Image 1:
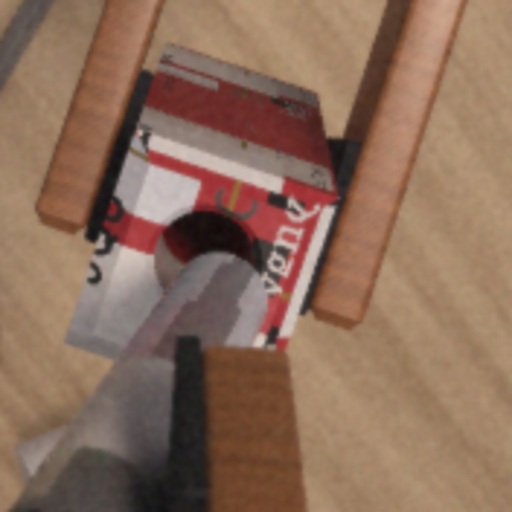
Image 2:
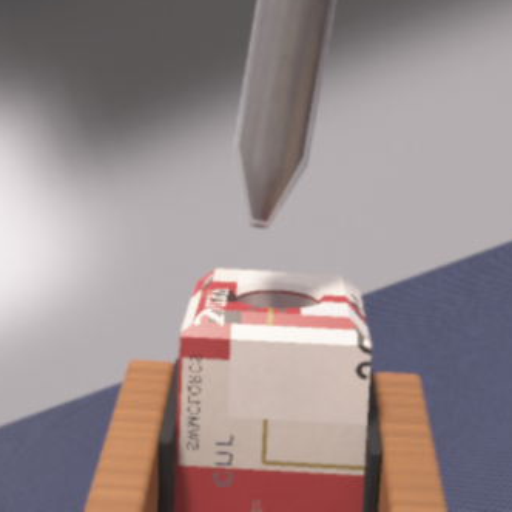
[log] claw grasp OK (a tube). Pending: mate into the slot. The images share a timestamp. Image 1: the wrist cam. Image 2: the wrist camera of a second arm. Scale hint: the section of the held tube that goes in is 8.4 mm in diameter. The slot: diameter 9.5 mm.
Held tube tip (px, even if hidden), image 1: (231, 280)
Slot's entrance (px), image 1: (204, 261)
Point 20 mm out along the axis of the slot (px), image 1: (198, 315)
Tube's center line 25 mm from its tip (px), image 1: (187, 354)
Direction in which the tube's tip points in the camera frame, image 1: [0.20, -0.04, 0.98]
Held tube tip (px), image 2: (258, 226)
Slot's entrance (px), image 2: (277, 294)
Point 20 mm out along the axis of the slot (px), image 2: (285, 118)
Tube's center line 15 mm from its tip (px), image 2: (281, 92)
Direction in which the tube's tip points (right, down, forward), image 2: [-0.16, 0.98, 0.09]
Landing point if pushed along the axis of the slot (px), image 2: (255, 296)
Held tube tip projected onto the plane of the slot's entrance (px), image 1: (232, 260)

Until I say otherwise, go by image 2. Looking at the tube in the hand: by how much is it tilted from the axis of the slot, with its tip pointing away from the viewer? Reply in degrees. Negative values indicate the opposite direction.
-2

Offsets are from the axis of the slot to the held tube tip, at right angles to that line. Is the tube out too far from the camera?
No

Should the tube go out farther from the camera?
Yes
